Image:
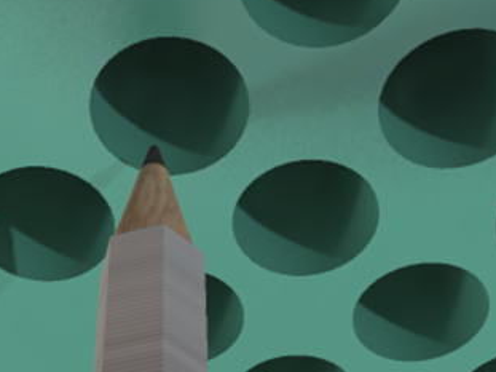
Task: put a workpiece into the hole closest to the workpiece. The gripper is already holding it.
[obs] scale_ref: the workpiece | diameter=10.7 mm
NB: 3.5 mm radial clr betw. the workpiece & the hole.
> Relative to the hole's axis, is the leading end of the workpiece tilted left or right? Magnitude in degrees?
0.0°

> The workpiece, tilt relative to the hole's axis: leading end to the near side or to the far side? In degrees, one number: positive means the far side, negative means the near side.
0.0

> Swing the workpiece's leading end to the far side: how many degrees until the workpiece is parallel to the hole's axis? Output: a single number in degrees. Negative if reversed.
0.0

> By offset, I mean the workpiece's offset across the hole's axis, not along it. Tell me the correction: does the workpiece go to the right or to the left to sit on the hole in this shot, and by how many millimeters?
To the right, 1.7 millimeters

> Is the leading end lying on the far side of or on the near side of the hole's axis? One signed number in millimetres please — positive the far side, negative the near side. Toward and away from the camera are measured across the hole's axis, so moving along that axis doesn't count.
+3.6

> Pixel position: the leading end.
[154, 149]

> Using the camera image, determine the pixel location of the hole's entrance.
[169, 109]

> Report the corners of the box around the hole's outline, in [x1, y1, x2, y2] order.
[89, 36, 249, 175]

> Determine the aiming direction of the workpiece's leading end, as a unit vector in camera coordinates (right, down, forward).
[0.00, -0.71, 0.70]

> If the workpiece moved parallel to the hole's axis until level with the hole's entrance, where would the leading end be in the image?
[154, 137]

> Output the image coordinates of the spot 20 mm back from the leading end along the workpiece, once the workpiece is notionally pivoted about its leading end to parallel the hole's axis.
[151, 266]
